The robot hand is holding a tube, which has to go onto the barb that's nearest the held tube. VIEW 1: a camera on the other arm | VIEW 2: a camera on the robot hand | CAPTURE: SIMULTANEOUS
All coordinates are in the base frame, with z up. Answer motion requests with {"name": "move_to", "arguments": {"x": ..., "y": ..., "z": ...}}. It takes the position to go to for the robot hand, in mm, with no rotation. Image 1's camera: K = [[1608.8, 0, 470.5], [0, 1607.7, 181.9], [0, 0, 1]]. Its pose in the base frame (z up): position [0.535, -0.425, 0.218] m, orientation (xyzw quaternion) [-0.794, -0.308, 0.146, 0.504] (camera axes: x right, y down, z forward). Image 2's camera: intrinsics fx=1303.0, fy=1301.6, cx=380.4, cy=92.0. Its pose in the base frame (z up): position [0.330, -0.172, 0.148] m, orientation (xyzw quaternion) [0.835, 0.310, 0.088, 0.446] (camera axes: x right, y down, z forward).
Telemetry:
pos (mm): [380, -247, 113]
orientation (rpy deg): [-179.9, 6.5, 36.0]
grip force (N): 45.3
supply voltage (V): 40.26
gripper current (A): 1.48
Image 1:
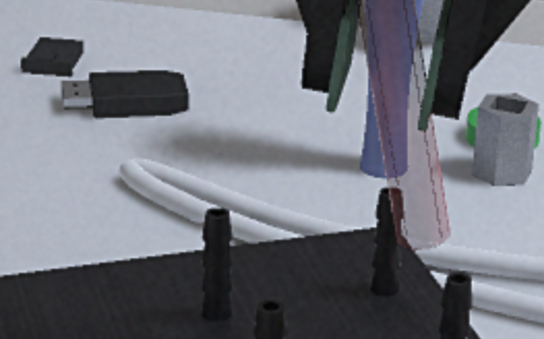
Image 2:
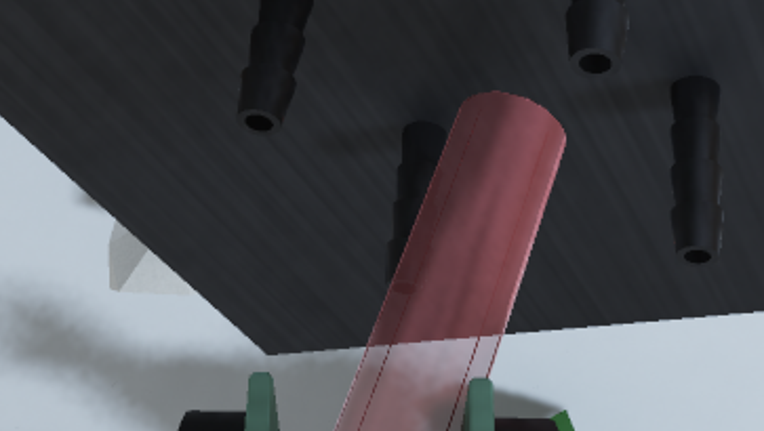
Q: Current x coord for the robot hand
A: 380
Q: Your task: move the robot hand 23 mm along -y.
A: {"name": "move_to", "arguments": {"x": 380, "y": -270, "z": 113}}
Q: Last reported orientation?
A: [-179.9, 6.5, 36.0]
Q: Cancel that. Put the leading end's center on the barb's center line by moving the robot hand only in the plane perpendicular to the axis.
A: {"name": "move_to", "arguments": {"x": 385, "y": -243, "z": 113}}
